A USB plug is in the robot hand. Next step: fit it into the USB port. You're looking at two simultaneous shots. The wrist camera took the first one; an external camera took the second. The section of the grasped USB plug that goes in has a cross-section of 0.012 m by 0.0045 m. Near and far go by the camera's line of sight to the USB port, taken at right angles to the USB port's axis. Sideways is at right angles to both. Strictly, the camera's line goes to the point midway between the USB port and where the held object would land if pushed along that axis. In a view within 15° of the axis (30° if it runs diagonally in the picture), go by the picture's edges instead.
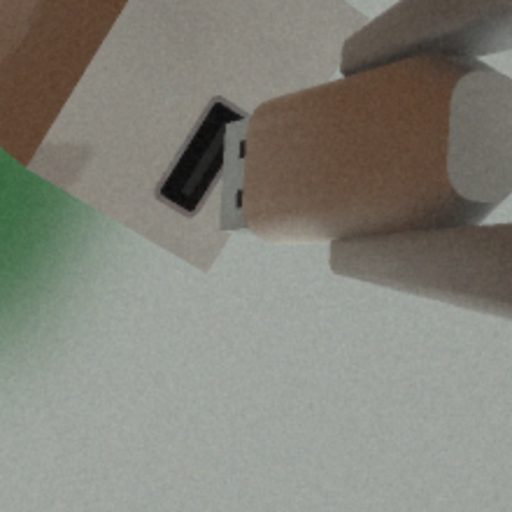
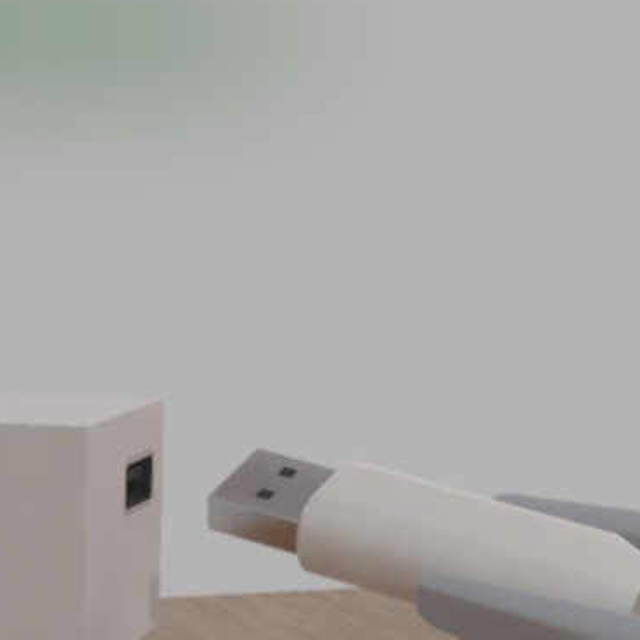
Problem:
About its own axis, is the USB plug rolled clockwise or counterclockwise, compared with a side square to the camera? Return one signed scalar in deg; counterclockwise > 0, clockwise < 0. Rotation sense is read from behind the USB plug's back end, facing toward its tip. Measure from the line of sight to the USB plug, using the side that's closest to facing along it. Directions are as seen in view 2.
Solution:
35.6

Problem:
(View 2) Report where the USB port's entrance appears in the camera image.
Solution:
(138, 482)

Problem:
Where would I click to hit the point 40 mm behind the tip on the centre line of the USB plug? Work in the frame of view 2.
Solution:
(553, 579)

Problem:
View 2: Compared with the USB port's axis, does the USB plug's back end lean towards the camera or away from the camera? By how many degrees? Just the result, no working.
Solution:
Towards, 13.2 degrees

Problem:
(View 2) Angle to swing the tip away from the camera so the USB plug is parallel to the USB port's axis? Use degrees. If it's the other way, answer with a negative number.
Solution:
-13.2

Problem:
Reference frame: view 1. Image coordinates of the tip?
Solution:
(240, 179)

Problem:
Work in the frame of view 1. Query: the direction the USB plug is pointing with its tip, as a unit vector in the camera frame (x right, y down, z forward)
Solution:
[-0.25, -0.01, 0.97]

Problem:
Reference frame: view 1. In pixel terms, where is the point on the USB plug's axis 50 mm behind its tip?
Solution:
(479, 137)

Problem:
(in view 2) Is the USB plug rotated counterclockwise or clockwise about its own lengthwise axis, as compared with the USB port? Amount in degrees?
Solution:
Counterclockwise, 24.4 degrees

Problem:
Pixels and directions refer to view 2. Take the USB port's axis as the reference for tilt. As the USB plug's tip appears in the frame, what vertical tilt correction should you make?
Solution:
Tip tilted down

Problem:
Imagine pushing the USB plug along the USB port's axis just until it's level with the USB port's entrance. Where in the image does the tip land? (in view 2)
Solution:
(138, 483)

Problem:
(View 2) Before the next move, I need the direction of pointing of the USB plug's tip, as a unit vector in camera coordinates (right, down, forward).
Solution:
[-0.89, -0.21, 0.40]

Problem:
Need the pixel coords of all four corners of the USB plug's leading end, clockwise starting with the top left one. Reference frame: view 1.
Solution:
(224, 123), (263, 126), (256, 235), (218, 232)

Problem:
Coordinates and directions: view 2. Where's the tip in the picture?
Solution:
(232, 487)

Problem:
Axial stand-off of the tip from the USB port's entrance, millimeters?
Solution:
11 mm

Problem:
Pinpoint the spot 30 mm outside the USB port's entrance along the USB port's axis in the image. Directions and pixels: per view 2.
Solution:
(396, 492)

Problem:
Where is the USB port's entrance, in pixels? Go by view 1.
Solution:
(203, 157)

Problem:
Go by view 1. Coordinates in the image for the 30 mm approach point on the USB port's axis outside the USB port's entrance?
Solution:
(319, 226)

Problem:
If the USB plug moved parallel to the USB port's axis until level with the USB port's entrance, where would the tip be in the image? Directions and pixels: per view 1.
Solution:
(202, 156)

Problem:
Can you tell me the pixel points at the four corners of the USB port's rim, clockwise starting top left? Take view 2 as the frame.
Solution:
(126, 465), (152, 454), (151, 498), (125, 510)

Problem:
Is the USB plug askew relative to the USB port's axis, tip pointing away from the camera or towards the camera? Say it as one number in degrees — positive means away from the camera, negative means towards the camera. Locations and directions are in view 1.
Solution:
10.9

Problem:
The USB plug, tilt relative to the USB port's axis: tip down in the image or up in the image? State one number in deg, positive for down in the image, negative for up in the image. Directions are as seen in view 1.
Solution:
14.4

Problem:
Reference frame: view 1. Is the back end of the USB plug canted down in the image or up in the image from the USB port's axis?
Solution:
Up
